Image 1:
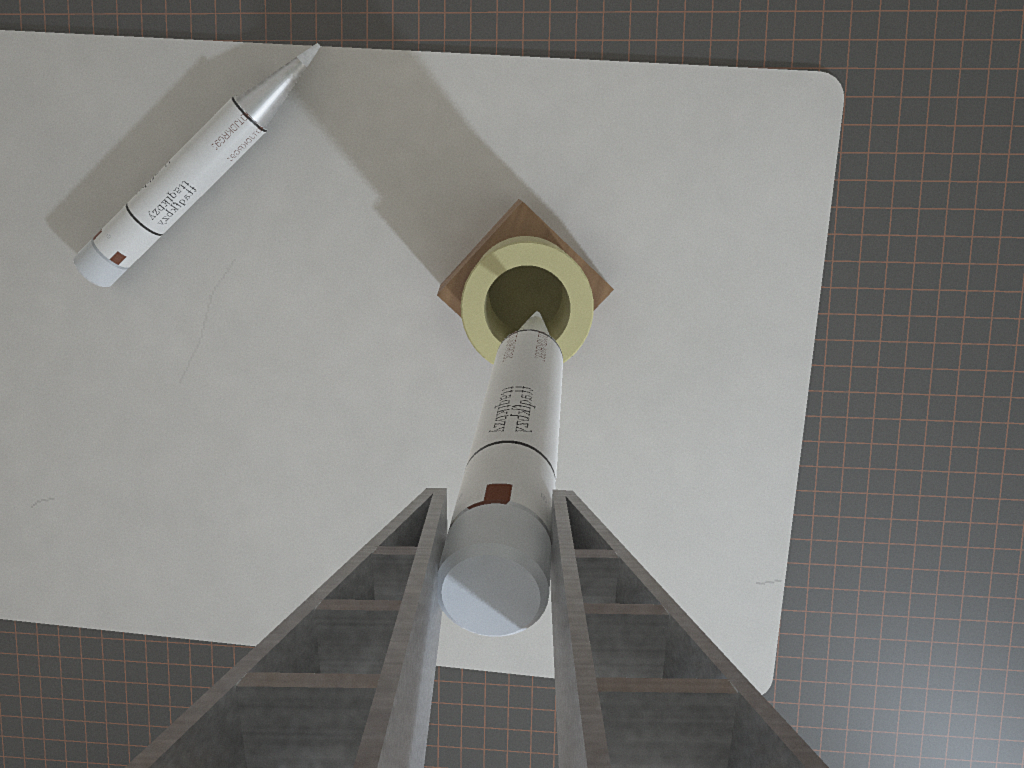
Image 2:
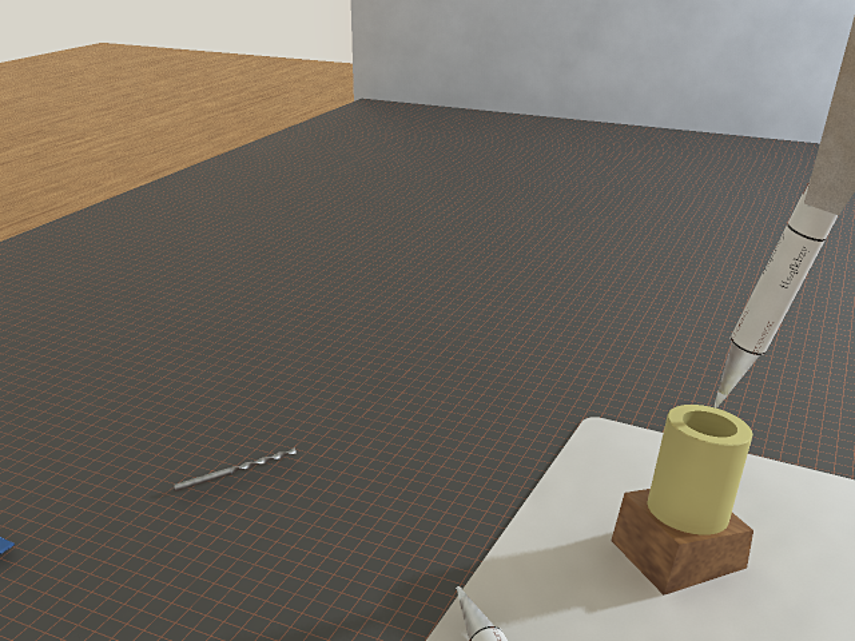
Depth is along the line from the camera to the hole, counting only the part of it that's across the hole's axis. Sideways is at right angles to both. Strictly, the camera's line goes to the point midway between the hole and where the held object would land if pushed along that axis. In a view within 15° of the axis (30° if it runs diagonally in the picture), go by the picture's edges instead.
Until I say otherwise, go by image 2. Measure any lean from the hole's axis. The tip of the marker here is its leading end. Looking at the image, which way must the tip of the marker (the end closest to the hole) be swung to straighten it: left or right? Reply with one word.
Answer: right

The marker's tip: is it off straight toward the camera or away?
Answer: Away, by 5°.

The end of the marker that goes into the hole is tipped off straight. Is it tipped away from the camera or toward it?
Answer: away

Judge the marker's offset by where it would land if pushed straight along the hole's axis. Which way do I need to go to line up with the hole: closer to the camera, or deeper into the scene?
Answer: Closer to the camera.

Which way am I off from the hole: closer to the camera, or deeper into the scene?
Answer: Deeper into the scene.
